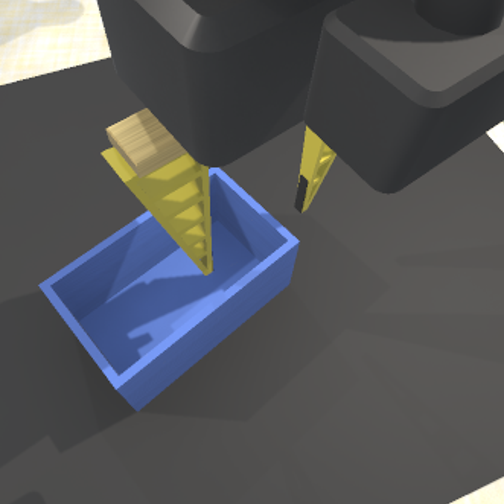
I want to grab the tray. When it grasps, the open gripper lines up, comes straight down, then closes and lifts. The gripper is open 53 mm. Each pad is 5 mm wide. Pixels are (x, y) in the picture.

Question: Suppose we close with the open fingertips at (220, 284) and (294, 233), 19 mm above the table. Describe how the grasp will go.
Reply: It's held firmly, and lifts cleanly.
